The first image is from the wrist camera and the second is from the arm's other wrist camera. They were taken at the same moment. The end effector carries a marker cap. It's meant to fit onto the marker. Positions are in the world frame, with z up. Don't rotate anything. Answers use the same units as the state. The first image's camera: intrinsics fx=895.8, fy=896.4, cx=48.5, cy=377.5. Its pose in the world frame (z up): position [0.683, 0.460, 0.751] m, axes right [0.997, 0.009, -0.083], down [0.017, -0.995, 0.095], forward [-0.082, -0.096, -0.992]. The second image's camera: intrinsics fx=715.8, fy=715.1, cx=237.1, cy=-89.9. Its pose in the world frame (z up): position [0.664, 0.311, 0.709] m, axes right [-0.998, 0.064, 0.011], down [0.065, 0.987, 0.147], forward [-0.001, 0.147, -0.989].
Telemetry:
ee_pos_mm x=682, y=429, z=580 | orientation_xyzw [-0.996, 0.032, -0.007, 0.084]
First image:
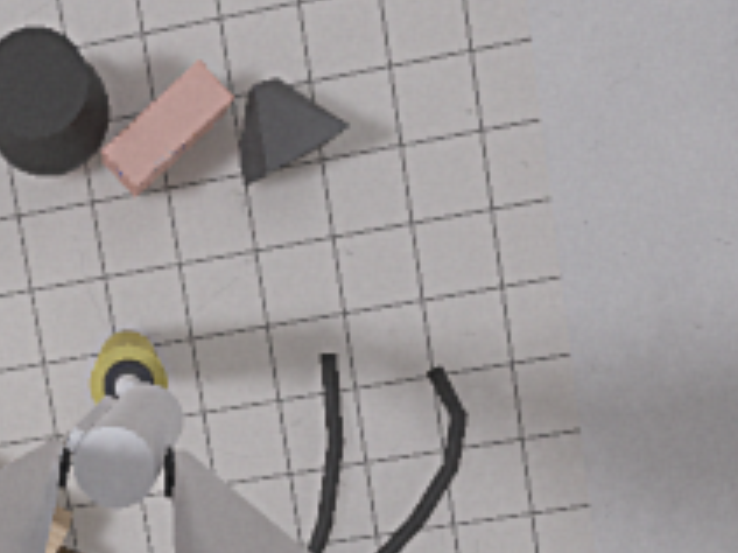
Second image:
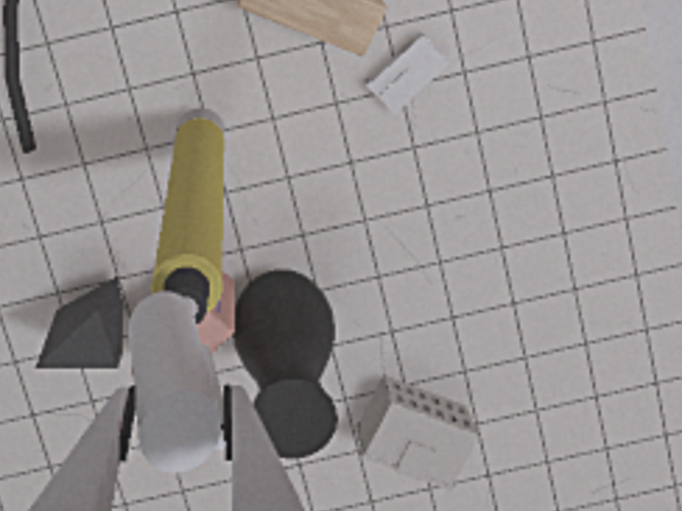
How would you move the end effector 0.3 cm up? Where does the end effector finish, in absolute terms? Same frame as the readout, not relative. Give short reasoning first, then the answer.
Now at x=682, y=429, z=580
Move by x=0, y=0, z=3
x: 682 + 0 = 682
y: 429 + 0 = 429
z: 580 + 3 = 583
=> x=682, y=429, z=583
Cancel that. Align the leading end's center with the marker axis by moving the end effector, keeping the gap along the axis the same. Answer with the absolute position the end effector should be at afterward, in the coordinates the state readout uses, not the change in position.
x=678, y=434, z=580
